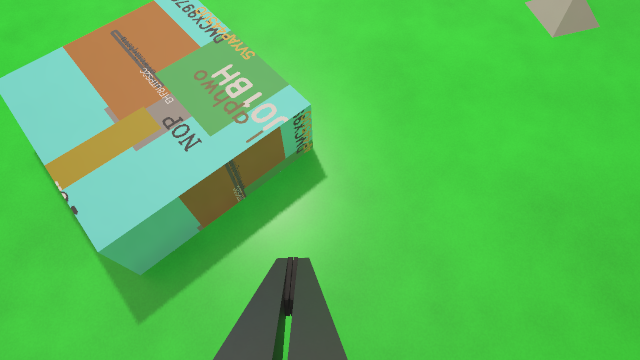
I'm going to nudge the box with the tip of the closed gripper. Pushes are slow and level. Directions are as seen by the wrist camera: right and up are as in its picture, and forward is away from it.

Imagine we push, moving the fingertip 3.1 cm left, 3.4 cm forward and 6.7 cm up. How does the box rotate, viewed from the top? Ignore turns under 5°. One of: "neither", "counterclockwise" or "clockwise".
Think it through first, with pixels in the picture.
The push goes from [293, 264] to [230, 101].
In the picture, it goes mostly up.
The center of mass is at [163, 116]. Projected to the push's height, it's at [155, 104].
The push's line passes right of the center of mass.
Pushing up, right of the center of mass, turns it counterclockwise.
Answer: counterclockwise
